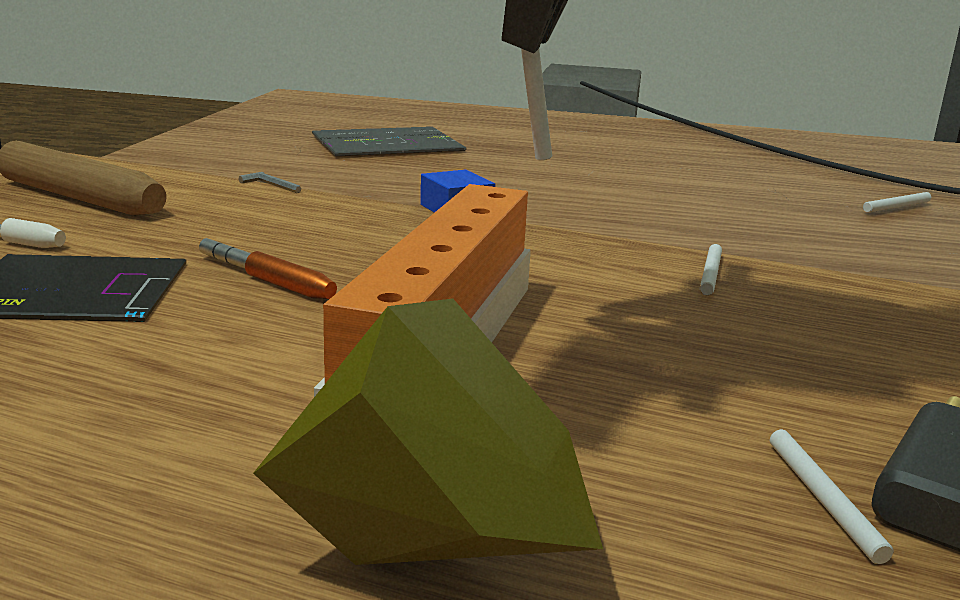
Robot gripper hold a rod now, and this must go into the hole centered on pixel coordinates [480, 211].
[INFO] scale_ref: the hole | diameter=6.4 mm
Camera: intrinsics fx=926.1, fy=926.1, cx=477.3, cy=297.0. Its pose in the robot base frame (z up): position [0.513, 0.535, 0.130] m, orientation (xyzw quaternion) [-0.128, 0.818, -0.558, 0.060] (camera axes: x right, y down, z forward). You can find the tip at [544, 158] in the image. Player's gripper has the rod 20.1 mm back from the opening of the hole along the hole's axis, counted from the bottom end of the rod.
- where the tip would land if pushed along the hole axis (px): [539, 219]

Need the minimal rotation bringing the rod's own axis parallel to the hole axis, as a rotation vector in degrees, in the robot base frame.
[7, -10, 0]

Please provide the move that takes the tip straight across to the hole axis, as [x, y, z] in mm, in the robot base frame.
[20.1, -0.6, 0.0]
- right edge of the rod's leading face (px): [552, 156]
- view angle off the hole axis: 74°
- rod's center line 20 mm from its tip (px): [536, 96]

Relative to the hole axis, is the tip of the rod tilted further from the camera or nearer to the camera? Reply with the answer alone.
further

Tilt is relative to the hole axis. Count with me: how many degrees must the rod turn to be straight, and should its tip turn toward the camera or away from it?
4 degrees, toward the camera.

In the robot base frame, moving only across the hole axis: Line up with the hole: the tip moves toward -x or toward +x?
+x

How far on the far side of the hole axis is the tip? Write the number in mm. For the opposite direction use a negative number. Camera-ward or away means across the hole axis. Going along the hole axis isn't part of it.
-5

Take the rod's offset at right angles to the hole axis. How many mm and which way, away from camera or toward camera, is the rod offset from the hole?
5 mm toward the camera.
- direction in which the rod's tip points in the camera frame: [0.15, 0.89, 0.43]

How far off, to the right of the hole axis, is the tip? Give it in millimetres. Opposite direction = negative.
19

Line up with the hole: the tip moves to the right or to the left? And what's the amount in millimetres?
19 mm left
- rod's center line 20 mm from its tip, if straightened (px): [548, 94]

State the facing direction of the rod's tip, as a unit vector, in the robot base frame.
[-0.17, -0.12, -0.98]
